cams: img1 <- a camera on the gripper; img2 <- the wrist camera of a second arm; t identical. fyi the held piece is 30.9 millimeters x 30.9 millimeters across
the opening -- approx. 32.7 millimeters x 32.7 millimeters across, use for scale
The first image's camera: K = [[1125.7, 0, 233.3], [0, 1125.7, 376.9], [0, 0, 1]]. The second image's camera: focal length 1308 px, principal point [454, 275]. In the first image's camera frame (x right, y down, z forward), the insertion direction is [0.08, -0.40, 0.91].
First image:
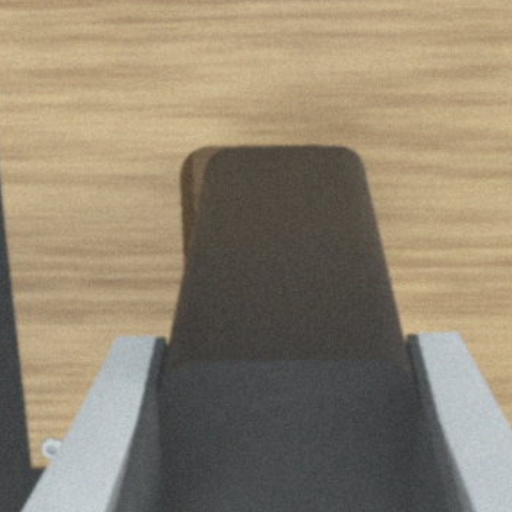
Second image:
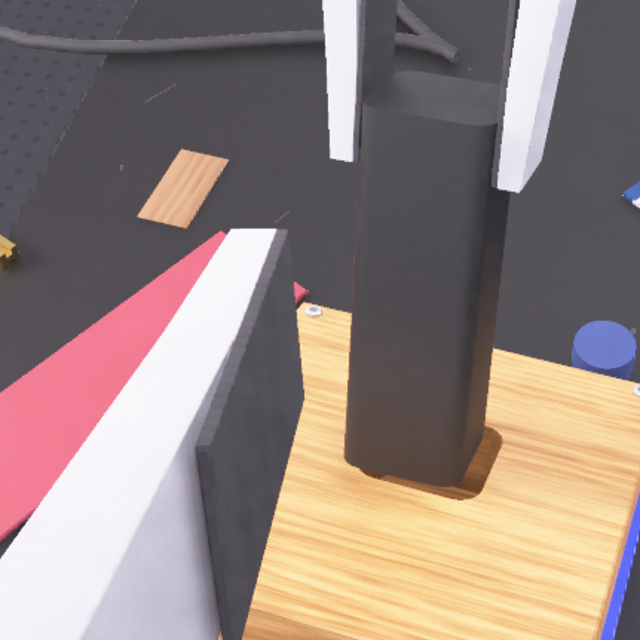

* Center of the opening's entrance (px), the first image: [263, 227]
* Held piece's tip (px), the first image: [284, 223]
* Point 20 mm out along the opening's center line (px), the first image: [258, 257]
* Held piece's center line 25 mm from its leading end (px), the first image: [285, 270]
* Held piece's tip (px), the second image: [415, 444]
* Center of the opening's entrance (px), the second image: [431, 450]
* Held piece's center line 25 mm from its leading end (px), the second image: [422, 360]
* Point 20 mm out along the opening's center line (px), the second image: [438, 387]
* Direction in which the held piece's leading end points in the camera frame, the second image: [-0.08, 0.90, 0.44]
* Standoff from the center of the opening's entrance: 1.5 mm
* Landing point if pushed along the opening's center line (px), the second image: [414, 449]
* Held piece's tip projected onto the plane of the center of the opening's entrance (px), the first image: [284, 221]
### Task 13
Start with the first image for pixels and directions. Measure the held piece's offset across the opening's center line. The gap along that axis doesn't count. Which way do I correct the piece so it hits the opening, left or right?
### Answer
left
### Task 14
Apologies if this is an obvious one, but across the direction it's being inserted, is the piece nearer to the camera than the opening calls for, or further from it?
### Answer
nearer
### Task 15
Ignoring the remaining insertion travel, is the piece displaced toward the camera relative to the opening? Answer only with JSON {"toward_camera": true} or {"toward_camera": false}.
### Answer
{"toward_camera": true}
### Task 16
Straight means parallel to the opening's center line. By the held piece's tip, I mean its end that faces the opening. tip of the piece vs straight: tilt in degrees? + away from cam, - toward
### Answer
-3°
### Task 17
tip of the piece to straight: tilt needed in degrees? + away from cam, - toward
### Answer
+3°
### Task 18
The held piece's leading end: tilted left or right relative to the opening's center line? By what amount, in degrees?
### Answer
Left, 3°
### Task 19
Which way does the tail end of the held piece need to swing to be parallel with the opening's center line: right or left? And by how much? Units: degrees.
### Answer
Left, 3°
